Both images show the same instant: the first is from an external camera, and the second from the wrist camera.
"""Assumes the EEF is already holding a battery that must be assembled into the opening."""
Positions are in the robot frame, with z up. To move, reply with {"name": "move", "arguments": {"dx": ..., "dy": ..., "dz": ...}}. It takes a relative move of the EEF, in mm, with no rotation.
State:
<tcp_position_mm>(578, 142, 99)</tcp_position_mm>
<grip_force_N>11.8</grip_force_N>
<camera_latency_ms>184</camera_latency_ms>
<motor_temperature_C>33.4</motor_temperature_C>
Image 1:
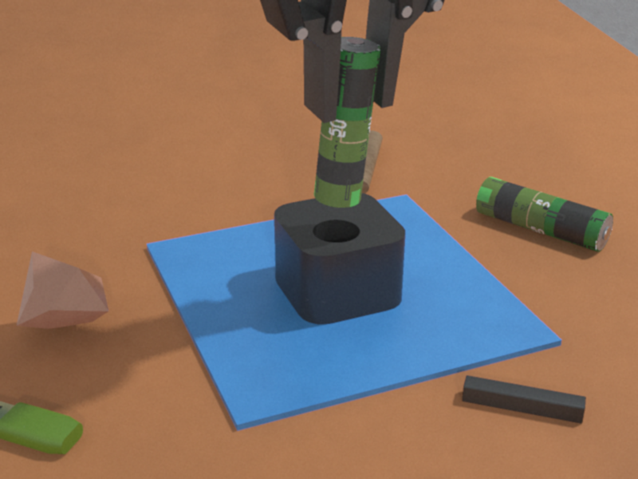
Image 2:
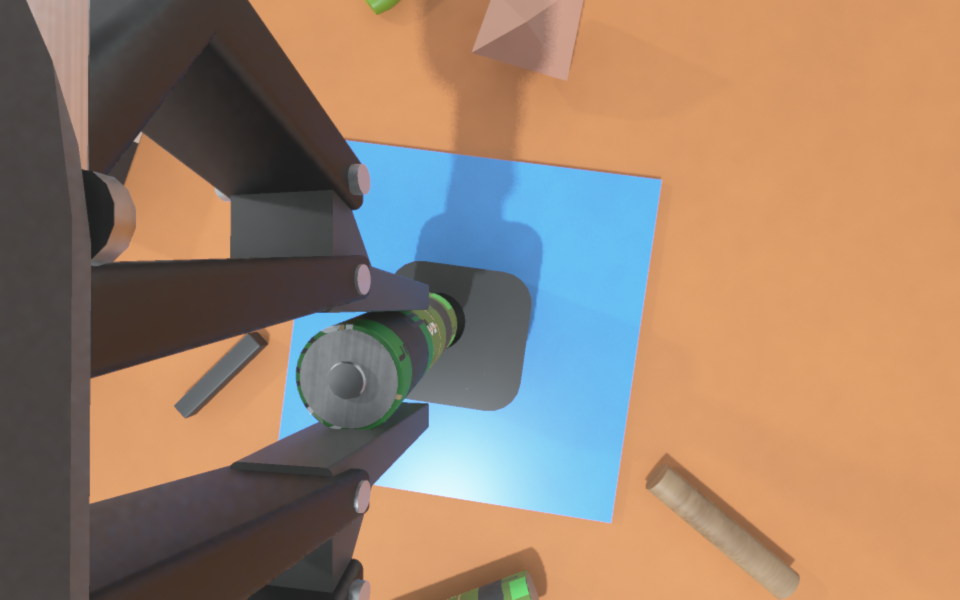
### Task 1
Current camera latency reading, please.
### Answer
184 ms

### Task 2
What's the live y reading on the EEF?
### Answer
142

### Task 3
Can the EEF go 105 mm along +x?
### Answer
{"name": "move", "arguments": {"dx": 105, "dy": 0, "dz": 0}}
